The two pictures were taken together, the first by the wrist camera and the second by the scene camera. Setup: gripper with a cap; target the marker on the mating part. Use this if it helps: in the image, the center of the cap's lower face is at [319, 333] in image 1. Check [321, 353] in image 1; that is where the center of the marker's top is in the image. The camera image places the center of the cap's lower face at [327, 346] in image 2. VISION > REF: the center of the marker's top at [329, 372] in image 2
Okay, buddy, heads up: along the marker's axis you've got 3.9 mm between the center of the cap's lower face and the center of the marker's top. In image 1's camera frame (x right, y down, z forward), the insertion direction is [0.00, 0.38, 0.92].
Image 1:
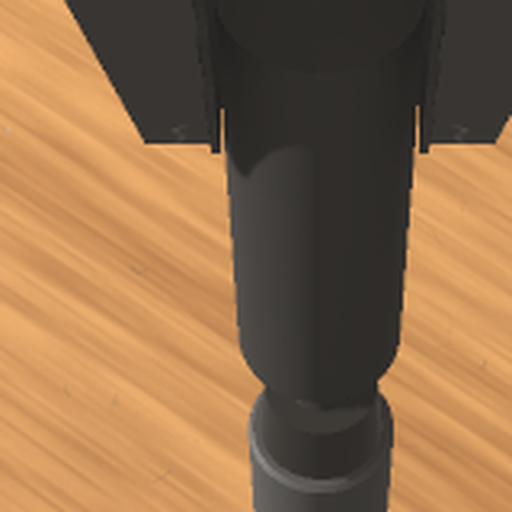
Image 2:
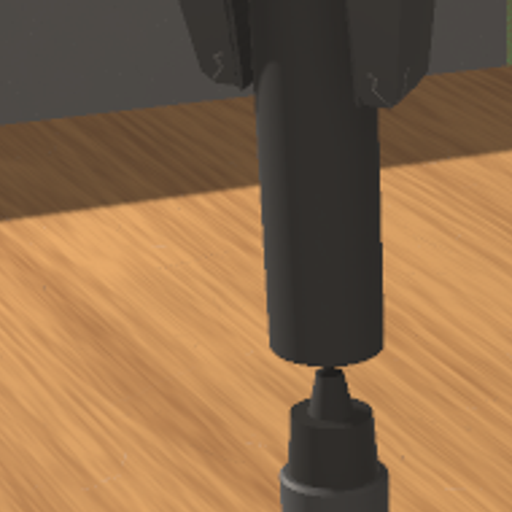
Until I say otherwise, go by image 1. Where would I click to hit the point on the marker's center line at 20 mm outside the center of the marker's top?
[321, 242]

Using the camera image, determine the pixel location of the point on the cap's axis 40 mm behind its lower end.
[319, 74]

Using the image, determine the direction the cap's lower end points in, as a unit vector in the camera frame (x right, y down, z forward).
[0.00, 0.38, 0.92]

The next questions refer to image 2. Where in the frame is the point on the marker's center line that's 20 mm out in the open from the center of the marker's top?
[323, 236]

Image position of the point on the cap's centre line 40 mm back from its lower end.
[314, 58]

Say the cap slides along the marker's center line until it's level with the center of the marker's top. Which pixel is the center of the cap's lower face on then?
[328, 371]

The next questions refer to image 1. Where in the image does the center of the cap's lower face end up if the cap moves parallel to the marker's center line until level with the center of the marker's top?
[319, 353]

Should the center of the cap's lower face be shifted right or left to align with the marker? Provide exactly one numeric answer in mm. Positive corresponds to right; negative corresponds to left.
0.2

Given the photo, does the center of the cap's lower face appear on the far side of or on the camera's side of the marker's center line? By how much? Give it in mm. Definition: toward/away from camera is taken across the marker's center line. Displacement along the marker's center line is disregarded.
0.0 mm
